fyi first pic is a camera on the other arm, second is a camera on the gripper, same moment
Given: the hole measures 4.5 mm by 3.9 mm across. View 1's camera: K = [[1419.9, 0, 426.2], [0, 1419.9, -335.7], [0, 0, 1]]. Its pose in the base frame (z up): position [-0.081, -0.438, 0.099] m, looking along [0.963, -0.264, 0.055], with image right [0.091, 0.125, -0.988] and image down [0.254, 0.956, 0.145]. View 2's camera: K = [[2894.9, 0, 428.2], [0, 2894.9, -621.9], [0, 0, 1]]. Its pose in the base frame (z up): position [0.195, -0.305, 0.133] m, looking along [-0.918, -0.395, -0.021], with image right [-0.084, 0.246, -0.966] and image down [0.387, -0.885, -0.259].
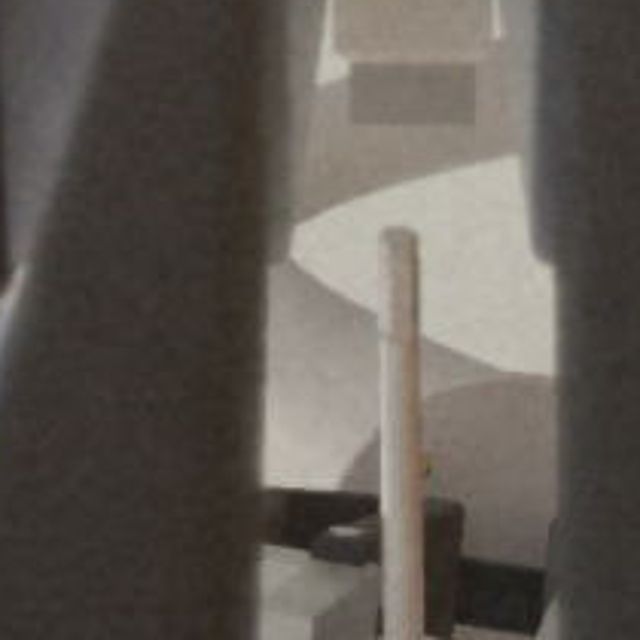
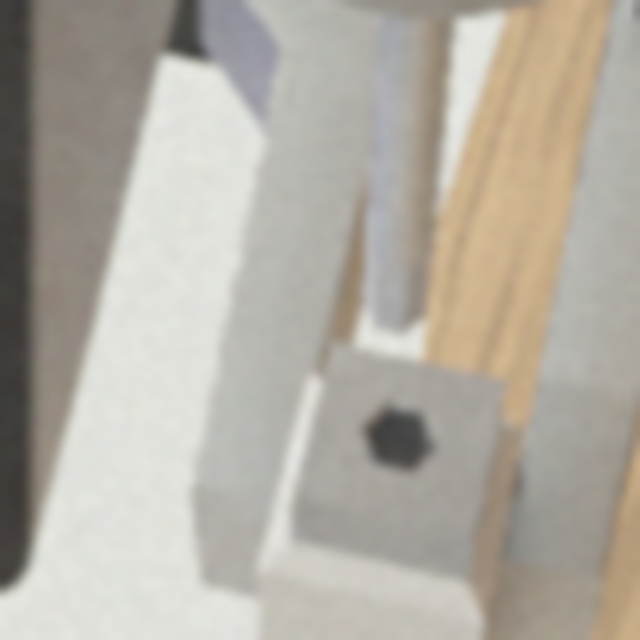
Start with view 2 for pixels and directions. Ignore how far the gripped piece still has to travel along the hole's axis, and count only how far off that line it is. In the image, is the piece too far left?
Yes

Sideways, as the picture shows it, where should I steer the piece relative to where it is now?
Further right

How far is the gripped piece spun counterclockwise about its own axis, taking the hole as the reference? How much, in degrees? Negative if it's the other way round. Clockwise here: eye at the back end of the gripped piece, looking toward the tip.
-4.7

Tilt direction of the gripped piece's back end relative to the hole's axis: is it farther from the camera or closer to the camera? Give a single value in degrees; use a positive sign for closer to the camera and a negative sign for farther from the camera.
7.8

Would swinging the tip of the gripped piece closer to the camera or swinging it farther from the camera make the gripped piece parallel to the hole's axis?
closer

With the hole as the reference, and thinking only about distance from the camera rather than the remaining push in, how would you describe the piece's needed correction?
Closer to the camera

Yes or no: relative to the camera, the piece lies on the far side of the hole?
Yes

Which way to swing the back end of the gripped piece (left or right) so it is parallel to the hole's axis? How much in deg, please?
0.2° right
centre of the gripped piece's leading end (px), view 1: (398,234)
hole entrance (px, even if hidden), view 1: (412,103)
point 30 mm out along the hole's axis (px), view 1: (410,412)
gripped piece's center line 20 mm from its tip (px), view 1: (400,422)
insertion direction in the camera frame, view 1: [0.01, -1.00, -0.07]
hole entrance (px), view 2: (400,436)
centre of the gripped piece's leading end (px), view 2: (395,307)
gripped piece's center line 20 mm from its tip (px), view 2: (407,157)
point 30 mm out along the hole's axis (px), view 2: (426,161)
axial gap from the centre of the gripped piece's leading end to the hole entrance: 11.9 mm
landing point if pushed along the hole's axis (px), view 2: (386,409)
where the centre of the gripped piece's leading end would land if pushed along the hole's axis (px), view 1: (399,109)

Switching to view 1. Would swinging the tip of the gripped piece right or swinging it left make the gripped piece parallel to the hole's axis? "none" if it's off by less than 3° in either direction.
none

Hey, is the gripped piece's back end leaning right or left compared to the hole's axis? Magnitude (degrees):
0.9° right
